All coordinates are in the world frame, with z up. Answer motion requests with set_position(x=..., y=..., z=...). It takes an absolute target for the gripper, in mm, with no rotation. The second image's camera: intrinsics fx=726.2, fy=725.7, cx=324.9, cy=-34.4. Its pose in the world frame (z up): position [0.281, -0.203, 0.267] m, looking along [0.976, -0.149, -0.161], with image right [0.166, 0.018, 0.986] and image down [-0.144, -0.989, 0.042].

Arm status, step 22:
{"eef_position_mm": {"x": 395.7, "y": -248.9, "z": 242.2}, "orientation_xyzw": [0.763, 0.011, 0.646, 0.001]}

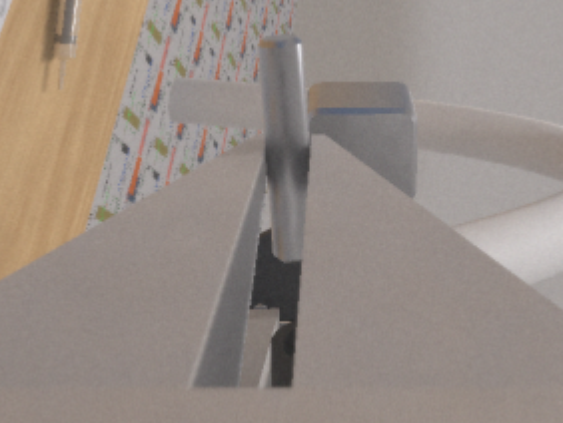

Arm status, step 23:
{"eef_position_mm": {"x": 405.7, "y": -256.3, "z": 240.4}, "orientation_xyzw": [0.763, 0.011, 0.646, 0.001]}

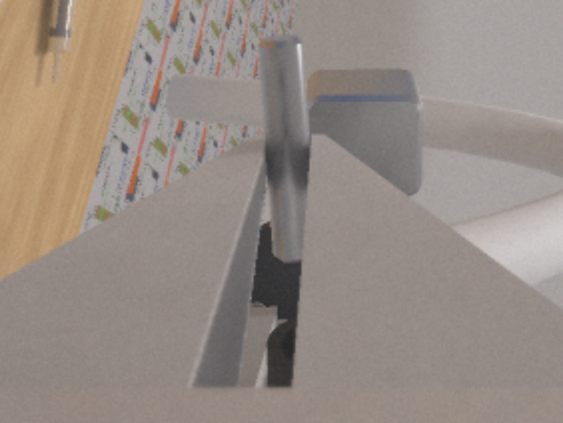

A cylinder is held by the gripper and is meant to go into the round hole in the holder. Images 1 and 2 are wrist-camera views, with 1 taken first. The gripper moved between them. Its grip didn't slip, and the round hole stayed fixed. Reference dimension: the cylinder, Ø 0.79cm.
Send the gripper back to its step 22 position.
set_position(x=395.7, y=-248.9, z=242.2)

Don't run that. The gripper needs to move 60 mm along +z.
set_position(x=405.7, y=-256.3, z=300.4)
